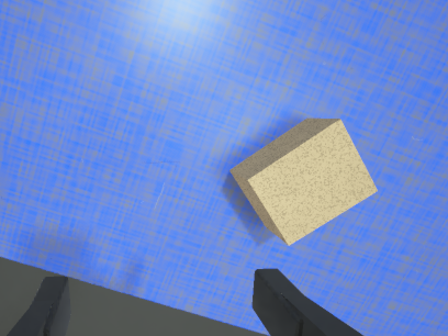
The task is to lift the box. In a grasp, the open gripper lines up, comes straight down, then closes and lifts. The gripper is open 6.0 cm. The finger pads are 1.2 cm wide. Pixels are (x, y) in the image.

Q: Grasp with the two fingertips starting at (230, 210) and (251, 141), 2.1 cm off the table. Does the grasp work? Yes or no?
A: No
